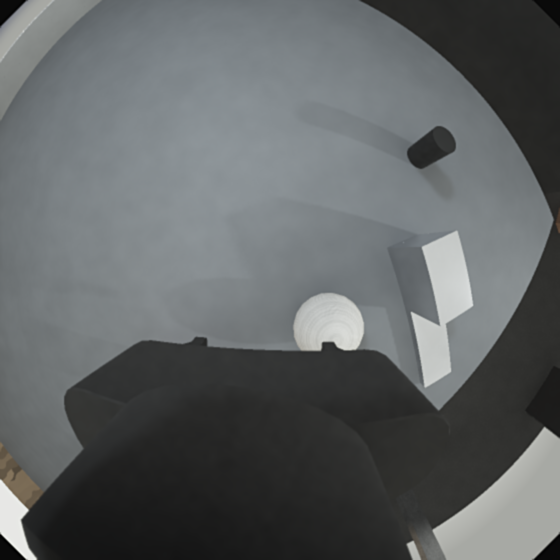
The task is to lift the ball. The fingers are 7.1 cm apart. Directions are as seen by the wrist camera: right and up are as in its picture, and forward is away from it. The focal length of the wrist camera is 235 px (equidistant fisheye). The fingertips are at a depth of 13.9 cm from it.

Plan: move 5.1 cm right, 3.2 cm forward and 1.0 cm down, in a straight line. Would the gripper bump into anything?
No.

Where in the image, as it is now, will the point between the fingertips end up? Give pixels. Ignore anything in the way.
(333, 346)

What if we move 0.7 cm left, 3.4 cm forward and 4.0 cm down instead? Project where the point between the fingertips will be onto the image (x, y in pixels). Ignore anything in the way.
(259, 381)

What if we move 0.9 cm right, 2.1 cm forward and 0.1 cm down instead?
(278, 339)
